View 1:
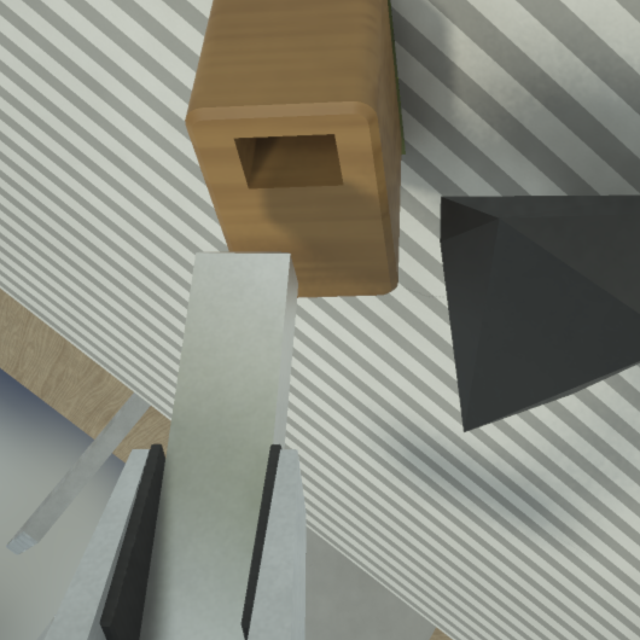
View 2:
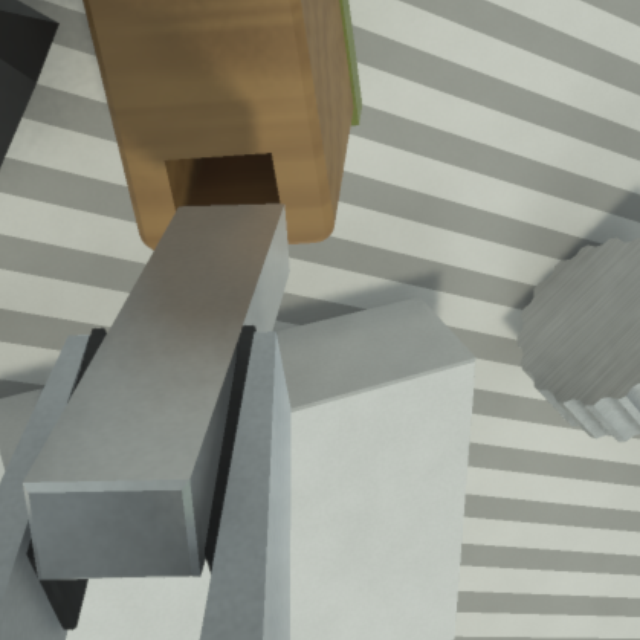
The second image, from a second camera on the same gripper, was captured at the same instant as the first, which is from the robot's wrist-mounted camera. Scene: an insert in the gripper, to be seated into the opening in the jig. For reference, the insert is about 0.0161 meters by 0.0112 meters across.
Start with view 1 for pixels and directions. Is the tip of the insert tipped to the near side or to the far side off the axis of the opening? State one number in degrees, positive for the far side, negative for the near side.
-10

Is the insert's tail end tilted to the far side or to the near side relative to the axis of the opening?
Far side

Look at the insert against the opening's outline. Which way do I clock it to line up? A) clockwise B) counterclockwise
B

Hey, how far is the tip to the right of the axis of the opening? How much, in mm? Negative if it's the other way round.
-4.7

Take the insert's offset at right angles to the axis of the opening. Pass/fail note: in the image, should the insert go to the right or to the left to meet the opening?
To the right

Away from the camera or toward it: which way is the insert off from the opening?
away

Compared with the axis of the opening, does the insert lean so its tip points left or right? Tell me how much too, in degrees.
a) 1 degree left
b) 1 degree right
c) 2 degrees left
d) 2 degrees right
c

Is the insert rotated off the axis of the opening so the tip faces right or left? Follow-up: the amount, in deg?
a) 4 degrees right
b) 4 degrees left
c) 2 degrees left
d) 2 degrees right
c

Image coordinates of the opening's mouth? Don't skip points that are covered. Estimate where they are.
(290, 162)

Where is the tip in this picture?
(248, 265)

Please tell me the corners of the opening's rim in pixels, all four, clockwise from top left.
(233, 138), (334, 134), (343, 185), (248, 189)

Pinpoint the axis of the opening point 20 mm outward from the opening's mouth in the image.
(279, 245)

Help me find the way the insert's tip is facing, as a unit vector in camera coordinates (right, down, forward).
[0.02, -0.88, 0.48]

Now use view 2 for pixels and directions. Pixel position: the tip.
(235, 237)

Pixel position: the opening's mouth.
(224, 190)

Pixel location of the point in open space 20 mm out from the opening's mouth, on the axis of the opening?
(202, 258)

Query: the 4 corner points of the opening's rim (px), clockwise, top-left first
(164, 160), (271, 152), (283, 220), (179, 226)

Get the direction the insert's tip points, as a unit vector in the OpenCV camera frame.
[0.02, -0.30, 0.95]

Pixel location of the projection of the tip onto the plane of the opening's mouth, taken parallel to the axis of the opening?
(255, 167)

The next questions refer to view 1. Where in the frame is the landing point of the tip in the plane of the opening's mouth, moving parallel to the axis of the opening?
(261, 178)
